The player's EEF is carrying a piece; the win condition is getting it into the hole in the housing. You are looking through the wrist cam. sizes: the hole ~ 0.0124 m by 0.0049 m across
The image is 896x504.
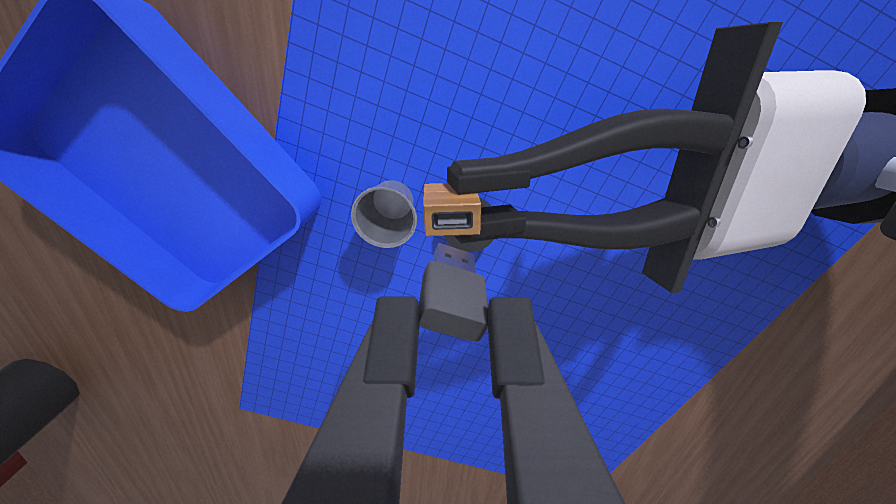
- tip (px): (453, 253)
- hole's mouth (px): (452, 220)
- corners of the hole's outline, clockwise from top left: (433, 214), (471, 213), (471, 226), (434, 228)
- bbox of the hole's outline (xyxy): [433, 213, 471, 228]
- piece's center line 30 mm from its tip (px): (453, 322)
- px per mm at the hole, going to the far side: 2.8
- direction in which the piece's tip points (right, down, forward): [0.02, -0.55, 0.84]
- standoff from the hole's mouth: 10.8 mm
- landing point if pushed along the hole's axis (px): (452, 238)
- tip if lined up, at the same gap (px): (454, 234)

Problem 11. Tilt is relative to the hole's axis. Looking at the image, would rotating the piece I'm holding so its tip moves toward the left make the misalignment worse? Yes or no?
No

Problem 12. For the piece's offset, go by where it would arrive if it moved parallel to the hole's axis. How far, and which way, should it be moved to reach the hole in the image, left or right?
0.9 mm right

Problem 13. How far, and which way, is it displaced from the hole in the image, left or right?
0.9 mm left

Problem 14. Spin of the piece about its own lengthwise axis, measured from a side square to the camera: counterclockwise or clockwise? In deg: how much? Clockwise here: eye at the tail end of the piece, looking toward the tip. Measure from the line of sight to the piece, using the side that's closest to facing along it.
clockwise, 20°

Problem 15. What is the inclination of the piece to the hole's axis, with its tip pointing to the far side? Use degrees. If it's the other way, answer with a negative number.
-4

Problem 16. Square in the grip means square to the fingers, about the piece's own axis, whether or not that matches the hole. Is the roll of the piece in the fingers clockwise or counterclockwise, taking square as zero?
clockwise

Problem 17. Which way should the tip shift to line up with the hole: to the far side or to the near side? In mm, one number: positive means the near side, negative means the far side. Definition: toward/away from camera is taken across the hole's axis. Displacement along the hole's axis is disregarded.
6.5

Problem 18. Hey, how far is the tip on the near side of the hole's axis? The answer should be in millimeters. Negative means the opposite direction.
-6.5

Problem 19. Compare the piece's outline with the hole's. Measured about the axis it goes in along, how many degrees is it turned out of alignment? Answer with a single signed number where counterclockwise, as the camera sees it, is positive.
-21 degrees

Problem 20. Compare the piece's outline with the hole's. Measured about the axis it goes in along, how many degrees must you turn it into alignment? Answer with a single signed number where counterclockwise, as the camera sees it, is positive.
+21 degrees
